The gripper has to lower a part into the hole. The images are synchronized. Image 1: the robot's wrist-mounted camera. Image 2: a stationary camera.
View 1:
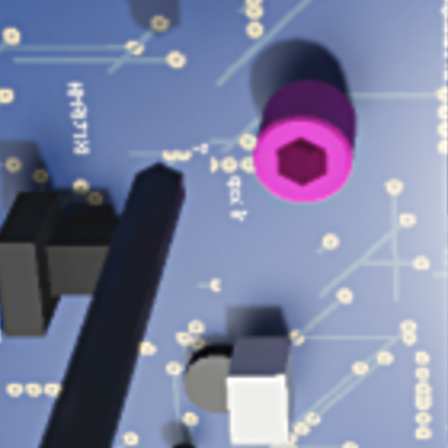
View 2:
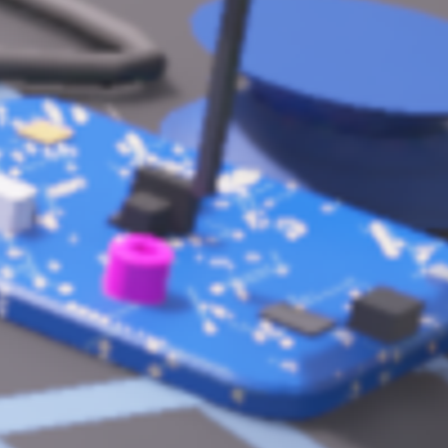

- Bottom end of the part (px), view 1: [161, 183]
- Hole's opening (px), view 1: [301, 161]
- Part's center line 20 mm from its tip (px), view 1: [111, 337]
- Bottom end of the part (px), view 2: [204, 194]
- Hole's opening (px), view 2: [142, 249]
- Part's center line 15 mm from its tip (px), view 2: [221, 95]
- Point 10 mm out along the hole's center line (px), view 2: [154, 183]
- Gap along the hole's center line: 6.6 mm
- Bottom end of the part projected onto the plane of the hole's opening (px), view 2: [195, 236]
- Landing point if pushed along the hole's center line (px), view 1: [175, 142]
